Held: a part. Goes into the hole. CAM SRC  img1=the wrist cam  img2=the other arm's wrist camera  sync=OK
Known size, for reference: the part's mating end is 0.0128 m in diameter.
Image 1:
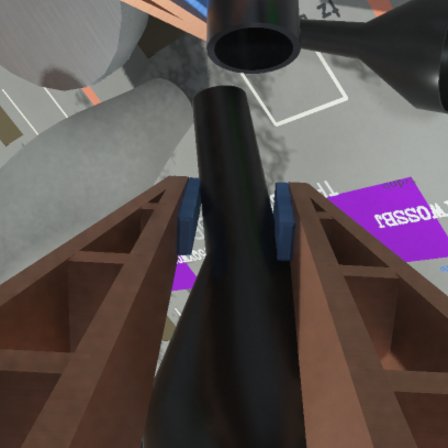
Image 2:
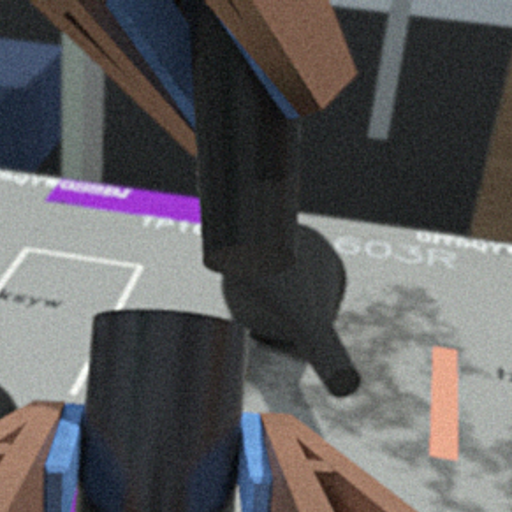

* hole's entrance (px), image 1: (253, 49)
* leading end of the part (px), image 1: (219, 99)
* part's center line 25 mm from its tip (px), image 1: (239, 226)
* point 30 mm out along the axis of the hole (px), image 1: (257, 205)
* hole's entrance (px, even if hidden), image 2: (170, 325)
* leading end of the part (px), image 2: (249, 261)
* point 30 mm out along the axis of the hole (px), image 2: (192, 62)
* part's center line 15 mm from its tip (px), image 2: (247, 132)
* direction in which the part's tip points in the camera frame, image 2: [0.01, 0.98, -0.20]
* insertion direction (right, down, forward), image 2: [-0.08, 0.99, -0.10]
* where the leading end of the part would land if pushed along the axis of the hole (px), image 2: (244, 327)
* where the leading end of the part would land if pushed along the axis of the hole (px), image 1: (219, 65)

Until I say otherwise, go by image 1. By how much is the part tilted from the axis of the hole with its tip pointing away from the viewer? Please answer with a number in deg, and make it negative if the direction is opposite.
1

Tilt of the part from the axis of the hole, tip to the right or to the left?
left

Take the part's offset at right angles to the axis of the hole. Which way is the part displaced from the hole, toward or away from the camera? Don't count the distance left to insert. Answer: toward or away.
away

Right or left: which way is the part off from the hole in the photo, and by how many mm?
Left, 6.4 mm
